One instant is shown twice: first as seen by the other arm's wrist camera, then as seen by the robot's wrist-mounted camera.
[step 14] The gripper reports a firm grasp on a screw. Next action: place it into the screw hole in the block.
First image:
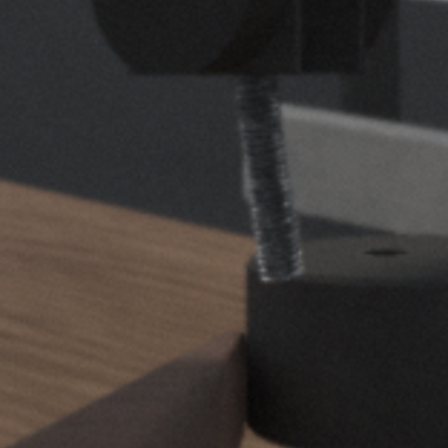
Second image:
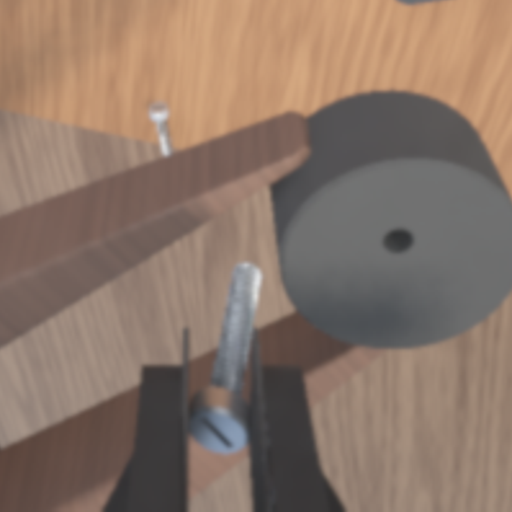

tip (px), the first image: [282, 275]
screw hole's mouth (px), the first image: [385, 252]
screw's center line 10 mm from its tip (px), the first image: [267, 165]
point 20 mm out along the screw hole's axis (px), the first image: [385, 53]
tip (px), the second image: [247, 272]
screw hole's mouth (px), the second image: [398, 241]
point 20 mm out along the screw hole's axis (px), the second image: [438, 372]
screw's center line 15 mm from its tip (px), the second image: [229, 369]
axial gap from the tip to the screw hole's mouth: 0.5 mm
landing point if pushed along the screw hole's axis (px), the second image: [247, 269]
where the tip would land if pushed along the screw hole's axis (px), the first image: [282, 281]
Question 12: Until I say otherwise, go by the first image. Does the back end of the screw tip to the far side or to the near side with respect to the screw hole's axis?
near side
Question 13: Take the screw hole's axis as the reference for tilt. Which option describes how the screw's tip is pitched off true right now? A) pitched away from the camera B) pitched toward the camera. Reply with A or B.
A
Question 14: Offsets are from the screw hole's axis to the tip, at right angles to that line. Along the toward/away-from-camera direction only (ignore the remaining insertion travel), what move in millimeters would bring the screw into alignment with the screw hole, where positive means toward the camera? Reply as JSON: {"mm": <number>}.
{"mm": -19.2}
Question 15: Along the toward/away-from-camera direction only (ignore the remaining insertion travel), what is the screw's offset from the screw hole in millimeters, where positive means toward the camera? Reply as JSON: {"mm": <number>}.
{"mm": 19.2}
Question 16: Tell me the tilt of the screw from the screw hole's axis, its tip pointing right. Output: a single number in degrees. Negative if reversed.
7
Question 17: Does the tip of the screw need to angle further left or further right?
Further left
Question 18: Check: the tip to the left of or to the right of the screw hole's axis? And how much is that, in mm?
9.8 mm left
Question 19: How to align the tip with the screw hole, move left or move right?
right
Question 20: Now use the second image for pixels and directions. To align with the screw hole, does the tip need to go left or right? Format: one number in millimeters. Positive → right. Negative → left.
21.6
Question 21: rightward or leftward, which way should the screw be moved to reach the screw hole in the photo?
rightward
